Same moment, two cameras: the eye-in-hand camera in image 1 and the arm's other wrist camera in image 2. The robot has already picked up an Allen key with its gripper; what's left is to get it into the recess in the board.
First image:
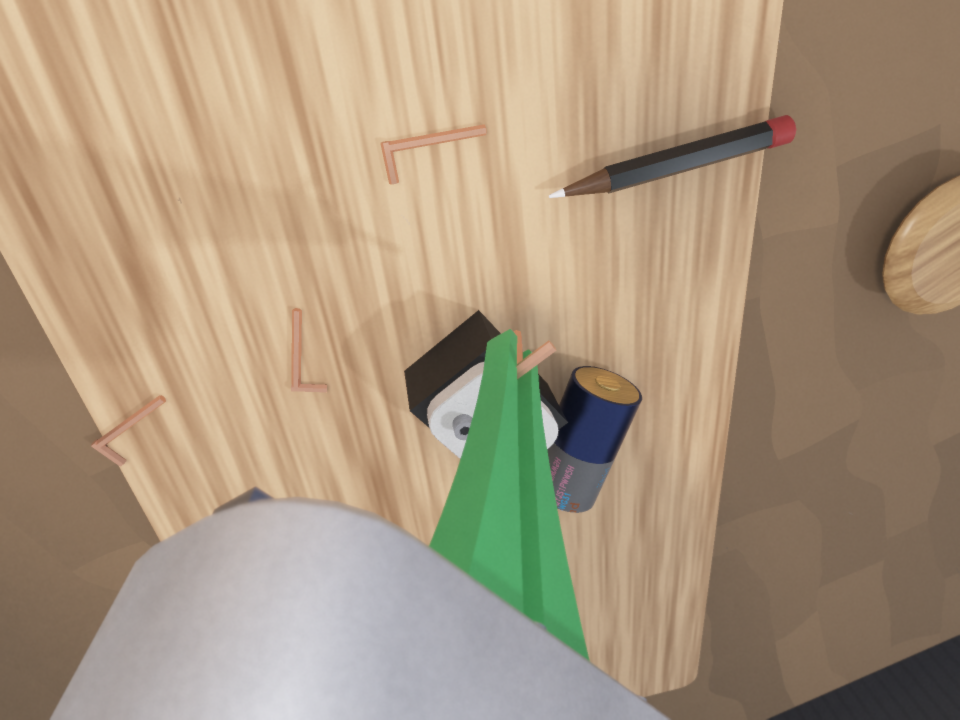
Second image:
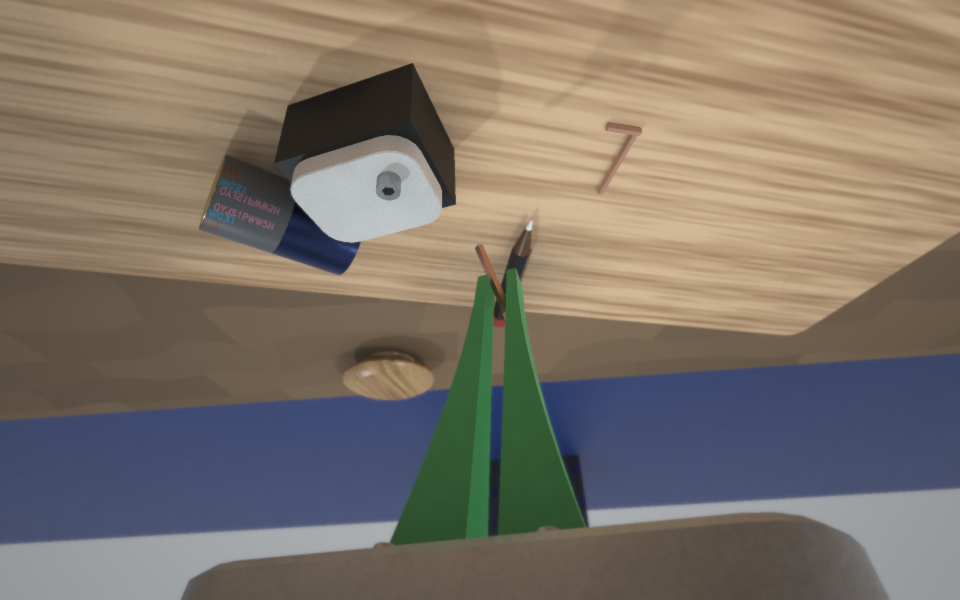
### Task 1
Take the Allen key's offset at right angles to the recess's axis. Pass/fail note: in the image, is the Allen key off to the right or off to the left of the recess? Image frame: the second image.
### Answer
Off to the right

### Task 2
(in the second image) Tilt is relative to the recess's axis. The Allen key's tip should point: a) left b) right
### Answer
b

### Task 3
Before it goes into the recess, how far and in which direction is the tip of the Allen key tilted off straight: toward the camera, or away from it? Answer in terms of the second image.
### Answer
9° away from the camera

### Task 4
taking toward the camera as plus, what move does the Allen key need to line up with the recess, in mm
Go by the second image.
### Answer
+29.7 mm
